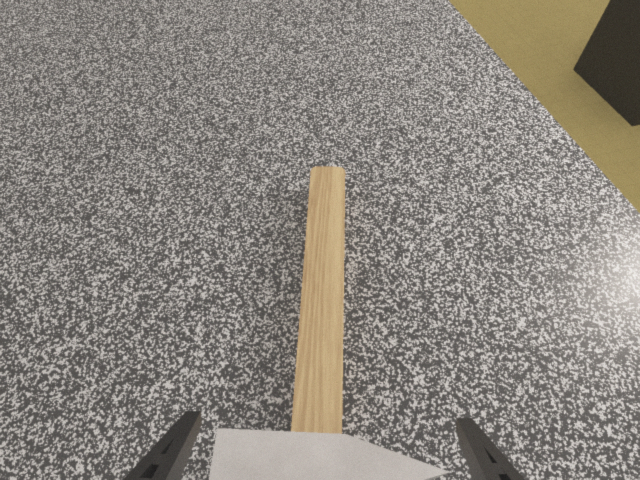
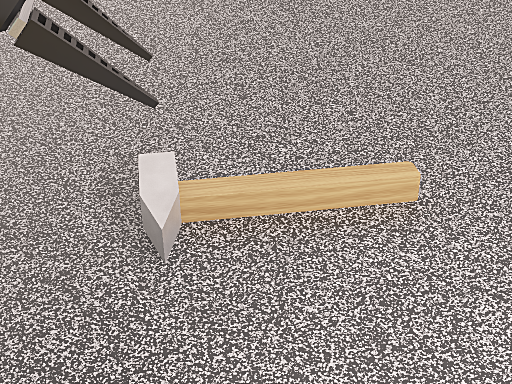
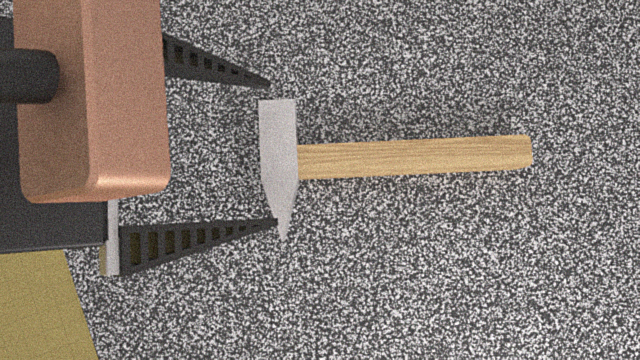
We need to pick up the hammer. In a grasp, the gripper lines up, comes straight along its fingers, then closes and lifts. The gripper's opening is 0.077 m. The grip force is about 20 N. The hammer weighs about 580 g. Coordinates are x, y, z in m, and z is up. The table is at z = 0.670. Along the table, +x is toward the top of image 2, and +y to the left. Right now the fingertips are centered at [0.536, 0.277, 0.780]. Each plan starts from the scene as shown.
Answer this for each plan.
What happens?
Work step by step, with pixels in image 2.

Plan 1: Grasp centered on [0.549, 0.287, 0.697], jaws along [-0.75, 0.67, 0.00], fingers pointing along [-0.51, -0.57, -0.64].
Open fingertips: [110, 199] and [189, 159]
Their height above the table: 0.027 m
Way in: clear.
The fingers overlap it by 0.004 m from their tips.
They meet a corner or a slope.
That's too steep for friction to hold.
Answer: It slips out of the fingers as they lift.

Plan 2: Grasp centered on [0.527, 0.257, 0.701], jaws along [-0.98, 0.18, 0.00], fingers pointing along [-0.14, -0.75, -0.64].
Open fingertips: [175, 218] and [203, 163]
Their height above the table: 0.031 m
Way in: clear.
Between the pads: nothing. They close 0.004 m to the side of it.
Answer: The fingers miss it, and close on air.
